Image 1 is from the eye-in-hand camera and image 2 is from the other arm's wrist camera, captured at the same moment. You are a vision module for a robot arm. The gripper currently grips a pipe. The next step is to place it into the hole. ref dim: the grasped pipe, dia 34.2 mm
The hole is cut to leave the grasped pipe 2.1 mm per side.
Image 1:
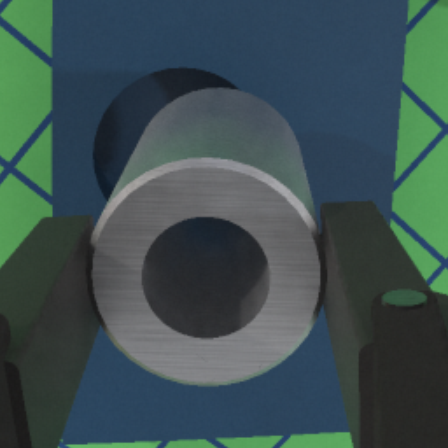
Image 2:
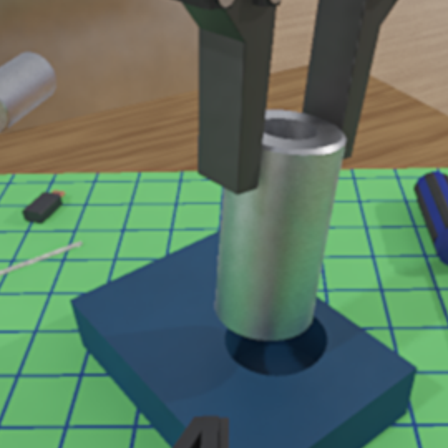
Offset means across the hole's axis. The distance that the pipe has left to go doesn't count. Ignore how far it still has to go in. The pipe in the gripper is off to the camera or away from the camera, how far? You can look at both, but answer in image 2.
To the camera, 4 mm.

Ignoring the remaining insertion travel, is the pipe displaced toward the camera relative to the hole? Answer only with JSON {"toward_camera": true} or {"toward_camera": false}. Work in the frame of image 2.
{"toward_camera": true}

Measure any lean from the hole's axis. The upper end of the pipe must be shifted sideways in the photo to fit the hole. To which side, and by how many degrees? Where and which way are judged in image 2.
Left, 6.2°

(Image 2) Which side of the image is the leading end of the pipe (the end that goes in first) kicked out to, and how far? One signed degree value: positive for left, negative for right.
6.2°

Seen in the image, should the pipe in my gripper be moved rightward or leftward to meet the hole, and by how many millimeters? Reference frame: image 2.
Rightward, 4 mm

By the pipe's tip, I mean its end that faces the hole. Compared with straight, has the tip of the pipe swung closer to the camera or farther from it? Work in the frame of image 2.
closer

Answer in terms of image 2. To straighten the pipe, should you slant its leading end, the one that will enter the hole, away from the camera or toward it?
away

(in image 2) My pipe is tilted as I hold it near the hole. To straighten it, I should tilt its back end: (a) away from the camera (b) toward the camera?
b
